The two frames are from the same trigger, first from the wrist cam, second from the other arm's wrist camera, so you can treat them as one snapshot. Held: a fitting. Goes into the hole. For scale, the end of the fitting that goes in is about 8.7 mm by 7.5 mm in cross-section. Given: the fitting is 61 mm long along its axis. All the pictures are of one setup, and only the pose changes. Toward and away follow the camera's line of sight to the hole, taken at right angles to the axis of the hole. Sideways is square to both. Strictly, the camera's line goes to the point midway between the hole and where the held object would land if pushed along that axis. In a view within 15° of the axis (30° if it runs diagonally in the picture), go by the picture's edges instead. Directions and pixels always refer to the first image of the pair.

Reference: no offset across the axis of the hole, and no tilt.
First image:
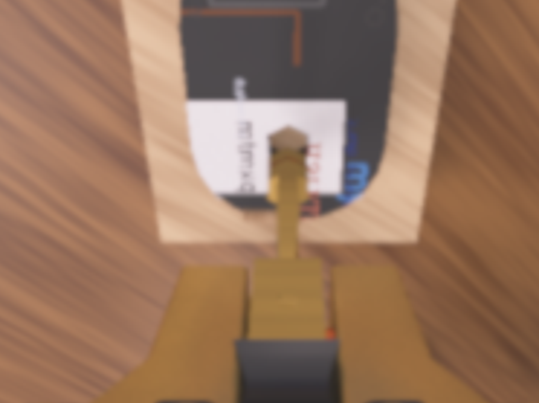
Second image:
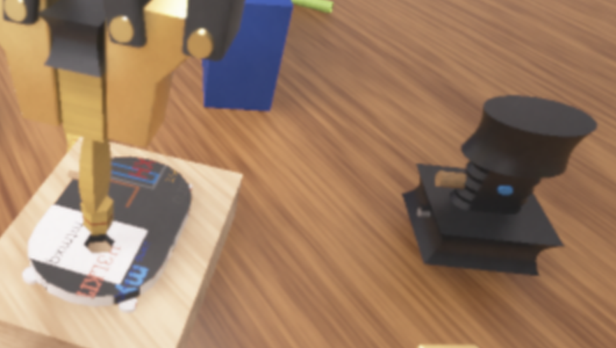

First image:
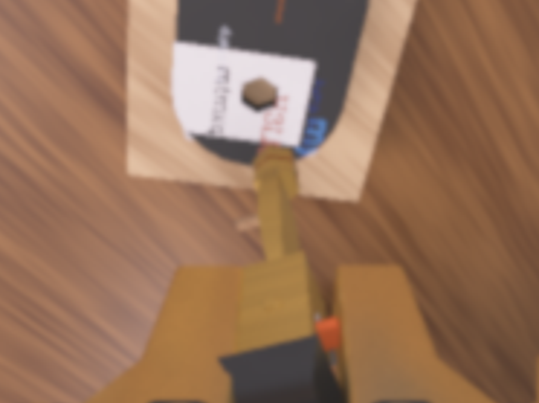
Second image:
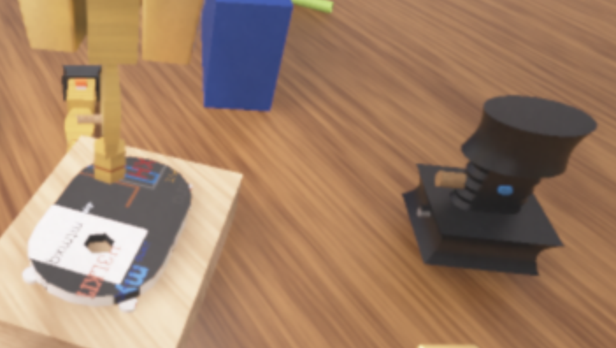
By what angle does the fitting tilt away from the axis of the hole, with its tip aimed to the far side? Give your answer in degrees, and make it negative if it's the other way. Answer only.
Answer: -1
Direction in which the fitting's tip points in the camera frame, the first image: [-0.05, -0.59, 0.81]

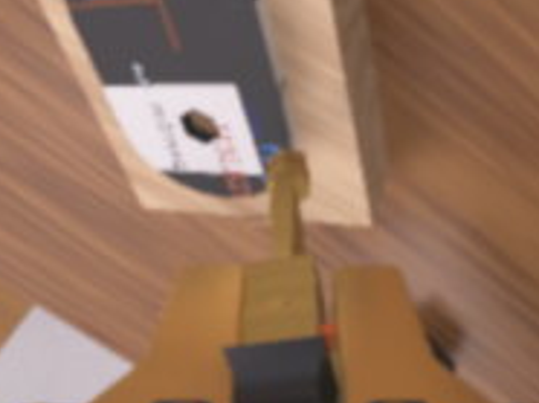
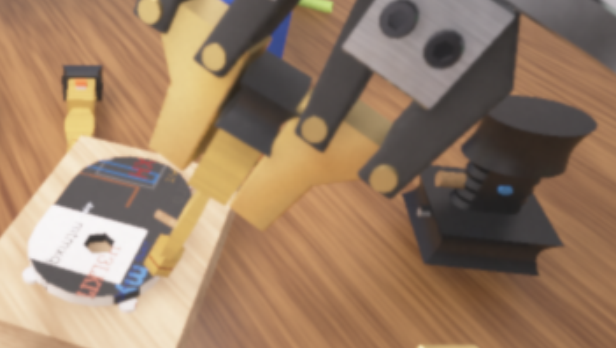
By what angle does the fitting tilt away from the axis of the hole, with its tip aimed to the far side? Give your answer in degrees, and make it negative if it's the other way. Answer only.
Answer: +16
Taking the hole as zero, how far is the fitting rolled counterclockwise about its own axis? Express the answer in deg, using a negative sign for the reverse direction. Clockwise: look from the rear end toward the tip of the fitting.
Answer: -1
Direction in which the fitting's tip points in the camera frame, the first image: [0.00, -0.57, 0.82]
